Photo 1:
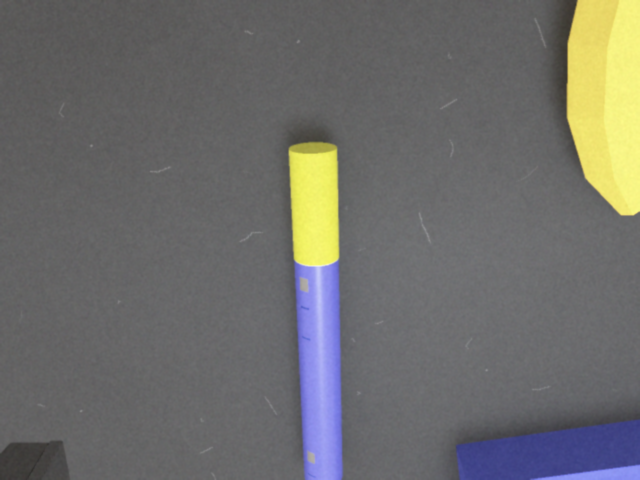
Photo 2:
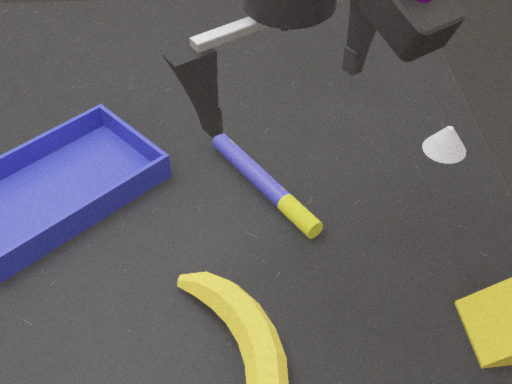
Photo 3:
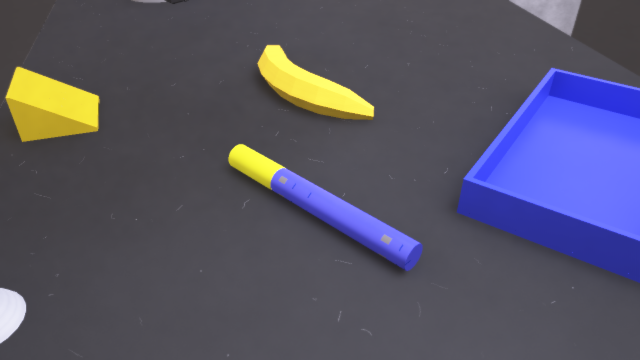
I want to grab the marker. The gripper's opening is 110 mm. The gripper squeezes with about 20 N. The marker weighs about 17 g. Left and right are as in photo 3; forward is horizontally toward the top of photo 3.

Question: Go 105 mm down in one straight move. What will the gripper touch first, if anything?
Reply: Nothing
